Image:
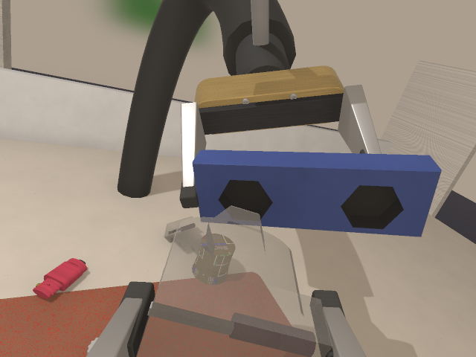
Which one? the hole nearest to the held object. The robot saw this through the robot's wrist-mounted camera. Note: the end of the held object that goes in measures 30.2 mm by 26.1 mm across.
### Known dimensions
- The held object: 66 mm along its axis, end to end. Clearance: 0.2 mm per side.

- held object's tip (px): (236, 228)
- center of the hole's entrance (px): (245, 201)
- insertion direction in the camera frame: [0.18, -0.50, 0.85]
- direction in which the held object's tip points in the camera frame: [0.02, -0.47, 0.88]
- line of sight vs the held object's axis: 37°
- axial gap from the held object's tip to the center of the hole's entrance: 16.9 mm
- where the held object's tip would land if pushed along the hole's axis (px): (242, 209)
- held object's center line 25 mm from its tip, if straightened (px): (226, 264)
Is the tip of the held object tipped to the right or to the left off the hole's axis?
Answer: left
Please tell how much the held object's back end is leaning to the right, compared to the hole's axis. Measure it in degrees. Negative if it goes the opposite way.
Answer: 8
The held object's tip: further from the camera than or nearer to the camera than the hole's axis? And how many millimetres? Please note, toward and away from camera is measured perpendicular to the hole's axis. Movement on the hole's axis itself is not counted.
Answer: further, 6.0 mm
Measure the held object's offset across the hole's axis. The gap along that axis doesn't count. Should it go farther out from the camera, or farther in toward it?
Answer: Farther in toward the camera, 6.0 mm.
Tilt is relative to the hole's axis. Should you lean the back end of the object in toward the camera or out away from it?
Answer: away
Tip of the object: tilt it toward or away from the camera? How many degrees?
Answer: Toward, 4°
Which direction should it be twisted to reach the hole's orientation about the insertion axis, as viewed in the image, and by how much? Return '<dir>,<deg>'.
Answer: counterclockwise,22
